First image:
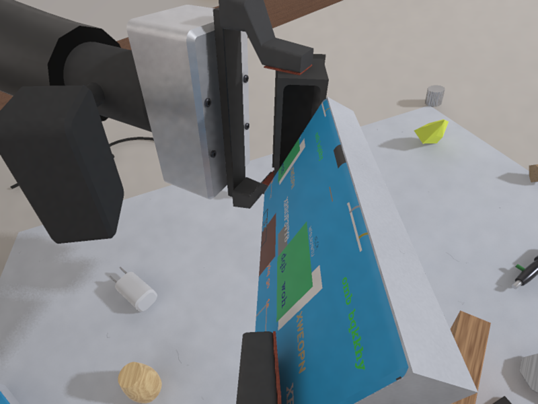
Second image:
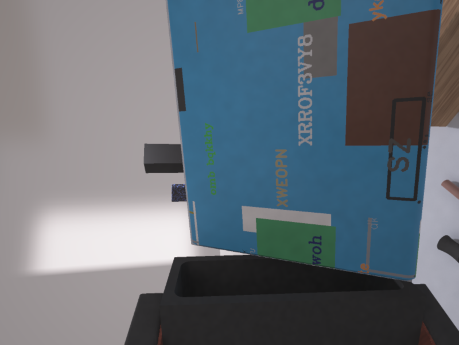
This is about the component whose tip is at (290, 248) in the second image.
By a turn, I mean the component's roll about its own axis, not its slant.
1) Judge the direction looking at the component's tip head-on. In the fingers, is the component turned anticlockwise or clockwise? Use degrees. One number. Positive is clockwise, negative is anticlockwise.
-26
